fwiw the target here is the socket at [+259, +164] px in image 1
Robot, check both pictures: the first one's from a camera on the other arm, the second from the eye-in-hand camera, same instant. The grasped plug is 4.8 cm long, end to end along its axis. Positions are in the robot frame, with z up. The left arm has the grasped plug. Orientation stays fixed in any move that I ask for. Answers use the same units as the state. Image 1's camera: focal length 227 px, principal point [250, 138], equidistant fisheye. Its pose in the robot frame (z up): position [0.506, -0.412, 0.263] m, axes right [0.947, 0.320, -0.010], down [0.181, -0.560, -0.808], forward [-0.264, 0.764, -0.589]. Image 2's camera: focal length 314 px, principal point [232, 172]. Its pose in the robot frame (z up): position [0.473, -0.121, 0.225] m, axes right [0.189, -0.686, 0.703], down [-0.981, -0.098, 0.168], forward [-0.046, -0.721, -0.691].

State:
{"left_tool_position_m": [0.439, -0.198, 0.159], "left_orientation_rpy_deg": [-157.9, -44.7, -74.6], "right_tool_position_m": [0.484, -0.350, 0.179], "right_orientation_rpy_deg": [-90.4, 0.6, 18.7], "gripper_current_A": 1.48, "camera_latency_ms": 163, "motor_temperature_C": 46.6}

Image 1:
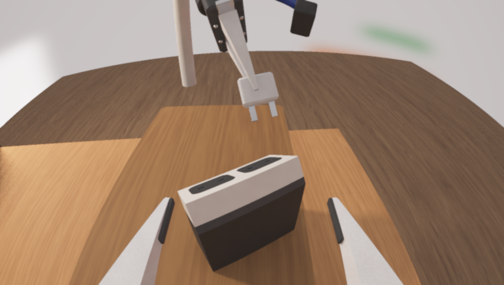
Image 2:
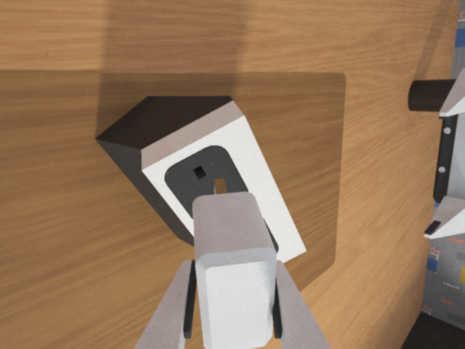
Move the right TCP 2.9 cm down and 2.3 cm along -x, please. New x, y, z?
[0.461, -0.350, 0.150]
